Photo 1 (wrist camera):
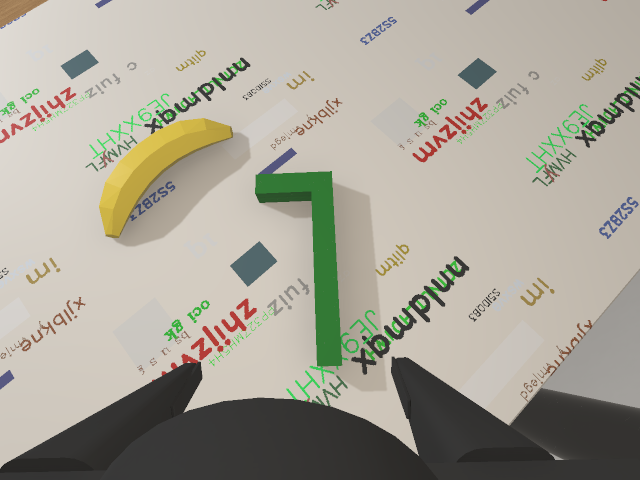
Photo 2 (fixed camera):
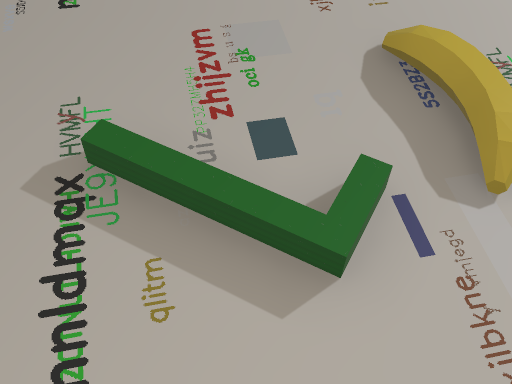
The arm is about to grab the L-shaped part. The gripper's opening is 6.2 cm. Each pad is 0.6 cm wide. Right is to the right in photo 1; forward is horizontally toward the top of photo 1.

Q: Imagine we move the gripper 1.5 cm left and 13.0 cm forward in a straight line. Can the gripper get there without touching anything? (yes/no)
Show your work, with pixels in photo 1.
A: Path of the gripper's tip: (296, 367) to (269, 54)
Height above the table: 17.8 cm to 17.8 cm
Nothing is in the way.
Answer: yes
